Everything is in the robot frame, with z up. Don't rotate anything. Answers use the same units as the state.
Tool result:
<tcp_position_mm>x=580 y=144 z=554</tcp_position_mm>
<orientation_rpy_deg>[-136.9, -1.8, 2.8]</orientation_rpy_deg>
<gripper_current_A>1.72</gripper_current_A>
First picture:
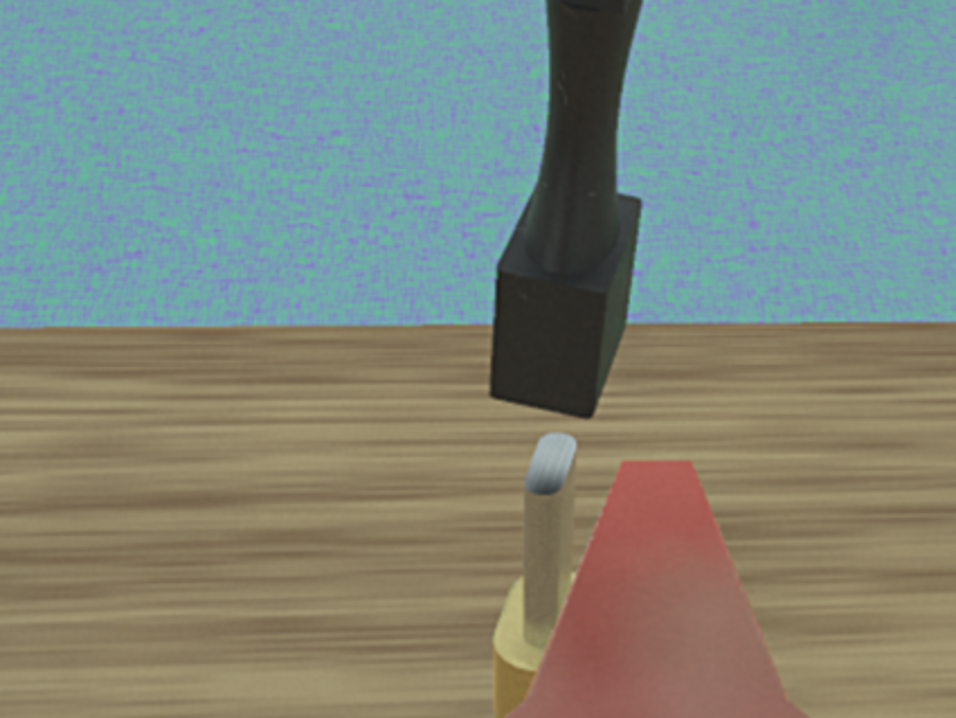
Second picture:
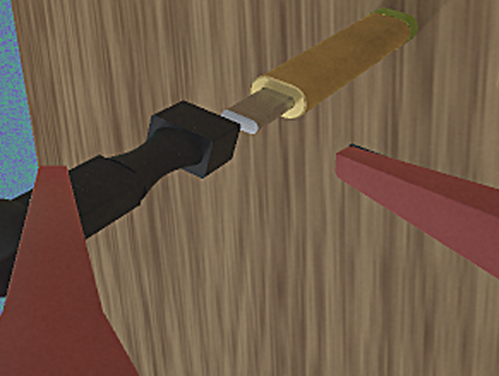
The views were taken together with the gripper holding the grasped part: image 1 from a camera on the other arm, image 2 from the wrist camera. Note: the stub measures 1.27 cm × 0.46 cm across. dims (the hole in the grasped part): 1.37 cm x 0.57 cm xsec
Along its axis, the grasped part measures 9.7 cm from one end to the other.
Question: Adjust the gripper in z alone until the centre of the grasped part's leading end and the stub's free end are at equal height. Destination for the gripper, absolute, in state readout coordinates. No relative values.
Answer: x=580 y=144 z=542
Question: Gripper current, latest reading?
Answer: 1.72 A
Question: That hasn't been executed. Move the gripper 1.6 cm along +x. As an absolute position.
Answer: x=596 y=144 z=554
